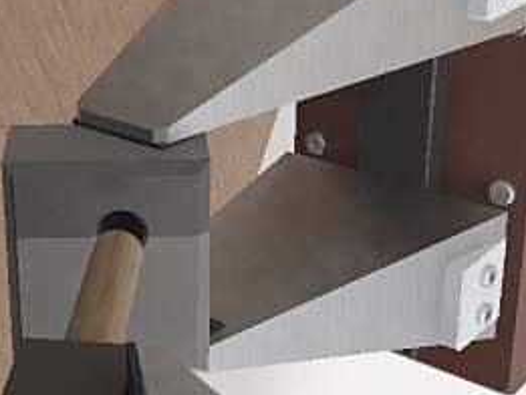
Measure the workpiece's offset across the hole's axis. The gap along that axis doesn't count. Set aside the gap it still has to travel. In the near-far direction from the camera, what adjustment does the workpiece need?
Move it farther from the camera.

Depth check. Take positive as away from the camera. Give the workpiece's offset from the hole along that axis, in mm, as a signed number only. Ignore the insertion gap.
-4

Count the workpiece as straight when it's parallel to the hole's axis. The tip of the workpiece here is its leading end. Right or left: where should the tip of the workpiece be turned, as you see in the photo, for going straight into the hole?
left
